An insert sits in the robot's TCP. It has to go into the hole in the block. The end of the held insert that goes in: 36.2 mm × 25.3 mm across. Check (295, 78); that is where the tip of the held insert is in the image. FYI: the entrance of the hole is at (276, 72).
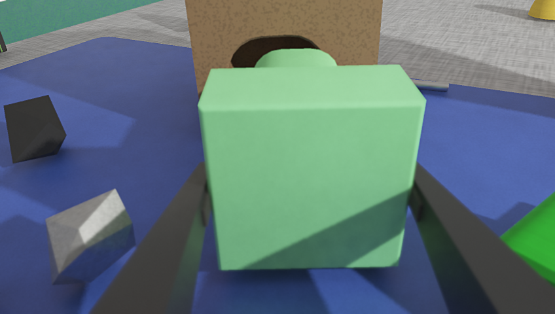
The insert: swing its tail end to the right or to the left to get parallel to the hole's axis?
Right
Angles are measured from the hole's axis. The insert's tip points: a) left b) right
b
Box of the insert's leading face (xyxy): [255, 50, 335, 103]
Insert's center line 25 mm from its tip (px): (298, 102)
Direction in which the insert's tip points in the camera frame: [-0.01, -0.51, 0.86]
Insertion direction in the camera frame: [-0.07, -0.51, 0.86]
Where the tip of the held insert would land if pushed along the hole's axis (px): (293, 72)
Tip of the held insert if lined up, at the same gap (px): (277, 78)
